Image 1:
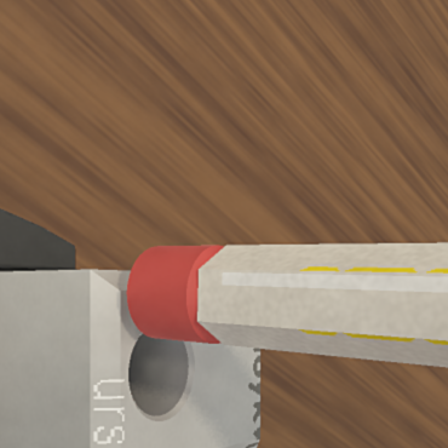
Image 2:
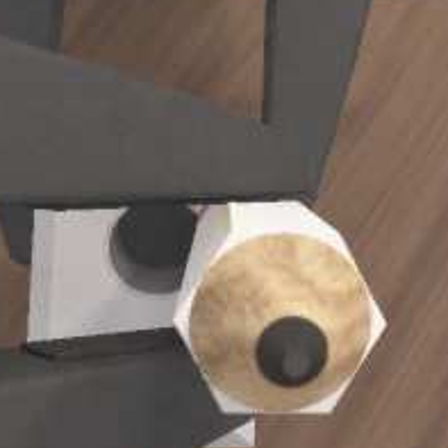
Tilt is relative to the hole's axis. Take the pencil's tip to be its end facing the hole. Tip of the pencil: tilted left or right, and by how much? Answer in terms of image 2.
Right by 2°
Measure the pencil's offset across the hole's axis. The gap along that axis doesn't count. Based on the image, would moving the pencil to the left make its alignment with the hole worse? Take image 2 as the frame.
No
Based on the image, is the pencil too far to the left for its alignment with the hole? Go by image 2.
No
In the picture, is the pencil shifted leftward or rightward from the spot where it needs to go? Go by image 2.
It's shifted rightward.
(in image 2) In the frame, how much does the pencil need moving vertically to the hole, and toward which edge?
3.1 mm, toward the bottom edge
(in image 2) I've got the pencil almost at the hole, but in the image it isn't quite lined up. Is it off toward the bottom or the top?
top
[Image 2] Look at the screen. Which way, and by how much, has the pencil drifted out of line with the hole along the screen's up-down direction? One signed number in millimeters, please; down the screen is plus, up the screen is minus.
-3.1 mm
